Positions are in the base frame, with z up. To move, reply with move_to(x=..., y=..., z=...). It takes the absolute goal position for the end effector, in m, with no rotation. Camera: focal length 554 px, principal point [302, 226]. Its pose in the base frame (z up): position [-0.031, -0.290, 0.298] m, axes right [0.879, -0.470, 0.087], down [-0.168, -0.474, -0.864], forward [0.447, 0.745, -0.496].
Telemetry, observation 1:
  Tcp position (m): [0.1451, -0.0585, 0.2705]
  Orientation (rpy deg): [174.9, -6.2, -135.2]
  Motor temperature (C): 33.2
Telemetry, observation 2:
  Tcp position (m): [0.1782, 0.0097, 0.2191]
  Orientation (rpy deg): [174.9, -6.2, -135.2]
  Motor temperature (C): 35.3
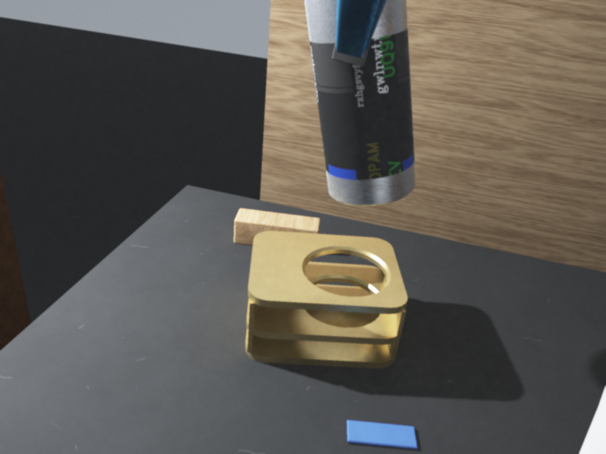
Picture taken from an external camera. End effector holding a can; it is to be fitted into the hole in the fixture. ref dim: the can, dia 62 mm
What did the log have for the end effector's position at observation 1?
[0.1451, -0.0585, 0.2705]
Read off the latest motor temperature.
35.3 C
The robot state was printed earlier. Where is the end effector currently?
[0.1782, 0.0097, 0.2191]
